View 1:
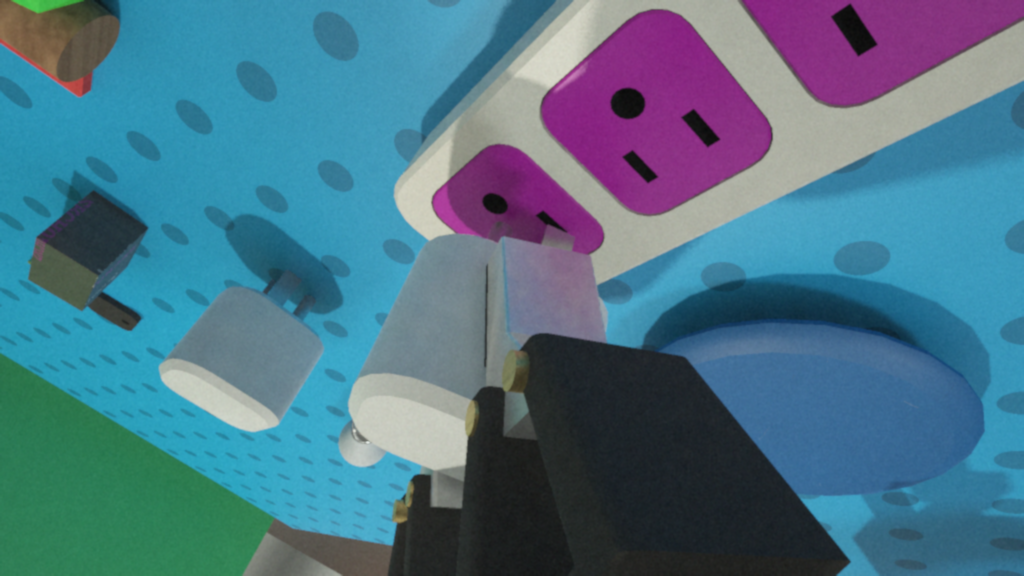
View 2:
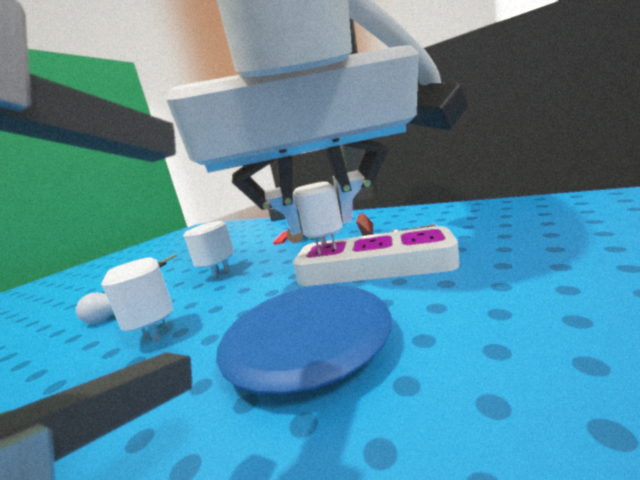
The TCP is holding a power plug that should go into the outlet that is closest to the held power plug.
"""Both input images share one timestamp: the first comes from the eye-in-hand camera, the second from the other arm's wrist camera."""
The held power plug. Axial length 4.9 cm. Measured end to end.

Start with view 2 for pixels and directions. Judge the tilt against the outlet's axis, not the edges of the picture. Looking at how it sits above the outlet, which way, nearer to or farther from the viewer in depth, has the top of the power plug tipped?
Toward the viewer

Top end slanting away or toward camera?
toward

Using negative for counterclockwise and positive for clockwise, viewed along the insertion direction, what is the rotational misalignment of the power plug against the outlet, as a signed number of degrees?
-20°

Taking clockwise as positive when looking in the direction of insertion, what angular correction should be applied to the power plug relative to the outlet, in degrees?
20°

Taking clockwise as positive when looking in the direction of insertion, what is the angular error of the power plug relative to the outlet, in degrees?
-20°

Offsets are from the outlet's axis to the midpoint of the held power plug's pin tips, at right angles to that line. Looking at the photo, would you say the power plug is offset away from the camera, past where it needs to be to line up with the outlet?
No

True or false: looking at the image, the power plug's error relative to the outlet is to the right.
False
